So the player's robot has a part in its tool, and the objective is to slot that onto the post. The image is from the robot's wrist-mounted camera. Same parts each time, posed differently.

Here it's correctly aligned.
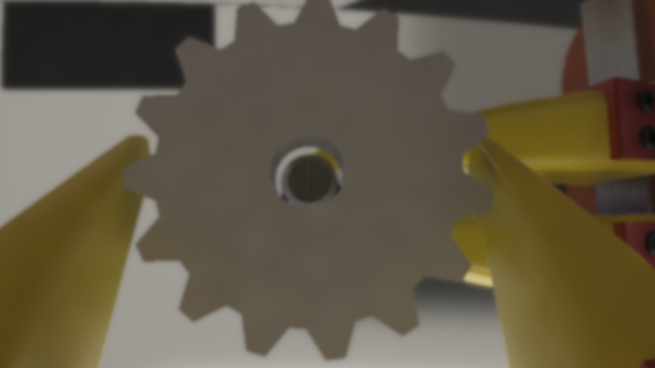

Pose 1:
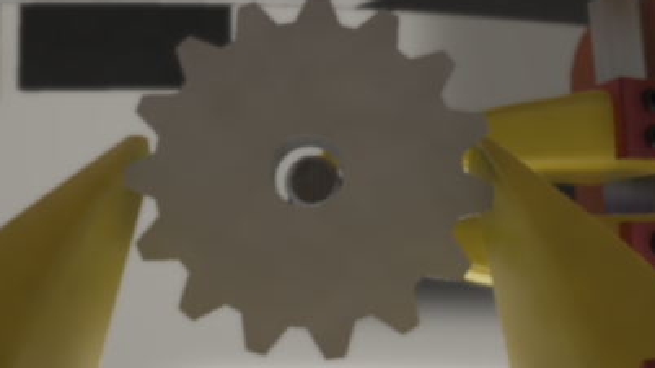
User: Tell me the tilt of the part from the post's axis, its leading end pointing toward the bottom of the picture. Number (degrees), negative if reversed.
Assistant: +1
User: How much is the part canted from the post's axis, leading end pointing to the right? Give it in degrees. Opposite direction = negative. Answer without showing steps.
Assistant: -1
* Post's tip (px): (312, 182)
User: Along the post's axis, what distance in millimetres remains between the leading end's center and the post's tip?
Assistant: Can't tell exactly when looking along the axis: roughly 0 to 8 mm. A side view would settle it.

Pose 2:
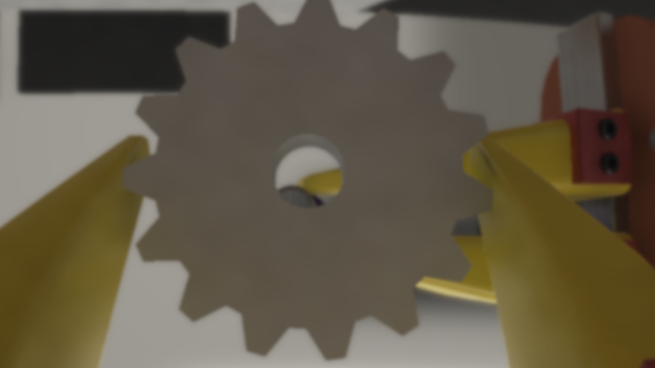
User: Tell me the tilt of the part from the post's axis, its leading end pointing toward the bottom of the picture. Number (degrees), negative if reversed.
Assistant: 0
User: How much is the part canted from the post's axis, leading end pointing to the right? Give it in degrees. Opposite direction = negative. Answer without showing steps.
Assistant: -1
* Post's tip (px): (291, 209)
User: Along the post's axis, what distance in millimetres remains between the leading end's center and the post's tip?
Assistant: Can't tell exactly when looking along the axis: roughly 10 to 23 mm. A side view would settle it.

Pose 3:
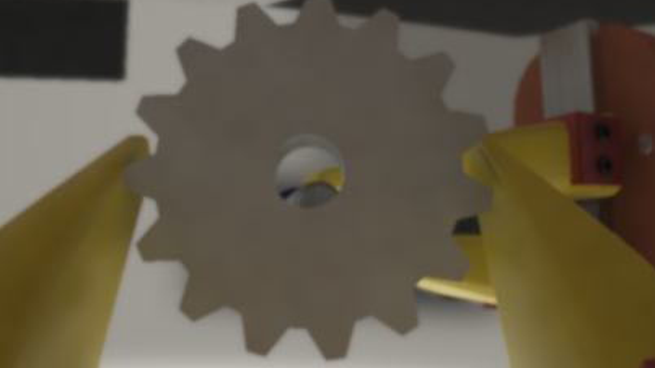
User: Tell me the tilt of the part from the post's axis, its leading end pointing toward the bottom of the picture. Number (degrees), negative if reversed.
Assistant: 0
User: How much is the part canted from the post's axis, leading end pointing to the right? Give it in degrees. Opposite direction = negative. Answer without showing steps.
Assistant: +9
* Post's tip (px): (319, 206)
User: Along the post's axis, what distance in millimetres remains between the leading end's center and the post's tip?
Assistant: Can't tell exactly when looking along the axis: roughly 3 to 16 mm. A side view would settle it.

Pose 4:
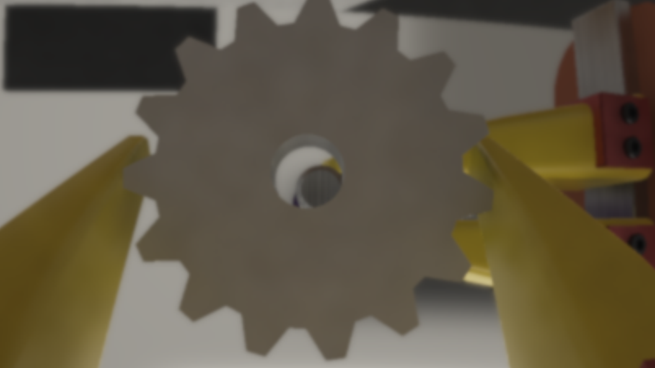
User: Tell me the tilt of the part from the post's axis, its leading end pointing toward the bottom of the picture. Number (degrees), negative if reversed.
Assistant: 0
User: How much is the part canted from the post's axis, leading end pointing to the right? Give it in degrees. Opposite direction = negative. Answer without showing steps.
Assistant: 0
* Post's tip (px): (320, 189)
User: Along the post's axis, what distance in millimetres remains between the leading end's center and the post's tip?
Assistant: Can't tell exactly when looking along the axis: roughly 6 to 19 mm. A side view would settle it.

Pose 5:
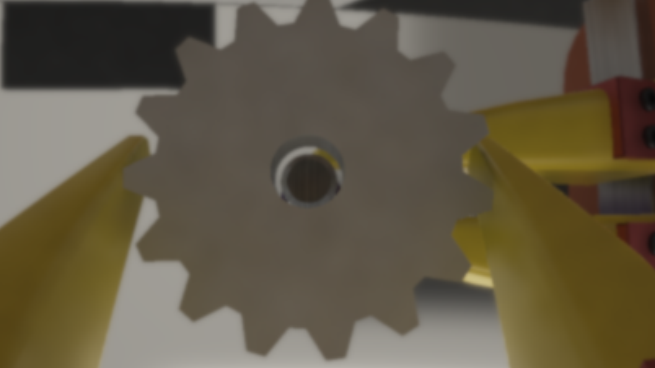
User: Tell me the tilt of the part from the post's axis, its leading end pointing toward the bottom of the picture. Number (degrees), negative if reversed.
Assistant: 0
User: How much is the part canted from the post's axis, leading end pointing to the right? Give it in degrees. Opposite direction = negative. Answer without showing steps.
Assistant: 0
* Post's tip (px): (308, 181)
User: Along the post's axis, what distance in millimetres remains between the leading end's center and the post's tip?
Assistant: Can't tell exactly when looking along the axis: roughly 0 to 5 mm. A side view would settle it.

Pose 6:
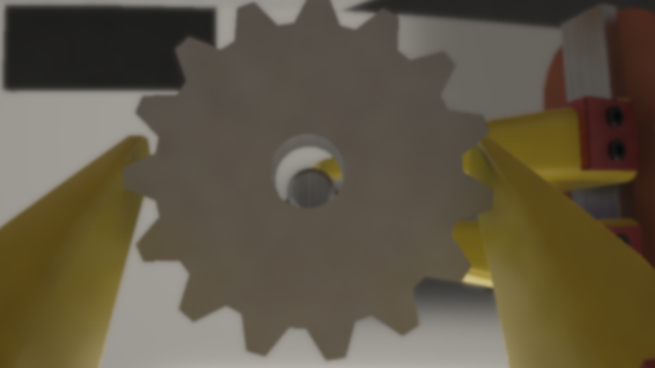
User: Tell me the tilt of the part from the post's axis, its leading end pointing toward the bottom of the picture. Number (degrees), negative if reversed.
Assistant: 0
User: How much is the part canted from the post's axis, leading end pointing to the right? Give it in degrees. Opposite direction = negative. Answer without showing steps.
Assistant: 0
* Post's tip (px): (310, 191)
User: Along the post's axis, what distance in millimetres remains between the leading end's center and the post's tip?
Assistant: Can't tell exactly when looking along the axis: roughly 10 to 24 mm. A side view would settle it.

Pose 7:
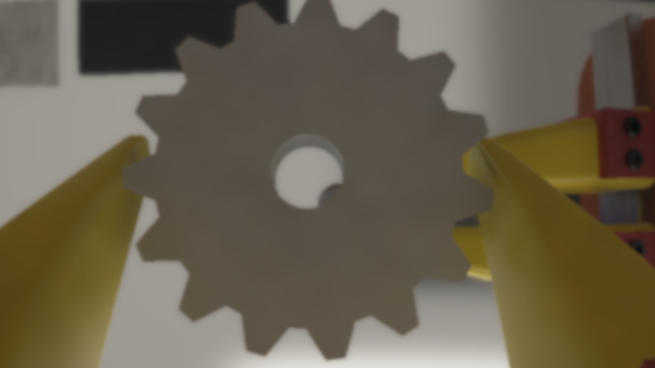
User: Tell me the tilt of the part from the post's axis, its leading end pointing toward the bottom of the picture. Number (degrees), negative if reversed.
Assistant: +2
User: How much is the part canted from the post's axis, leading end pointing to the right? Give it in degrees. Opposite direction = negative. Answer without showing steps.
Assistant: -7
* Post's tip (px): (338, 204)
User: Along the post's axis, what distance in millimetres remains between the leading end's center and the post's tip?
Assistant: Can't tell exactly when looking along the axis: roughly 24 to 39 mm. A side view would settle it.
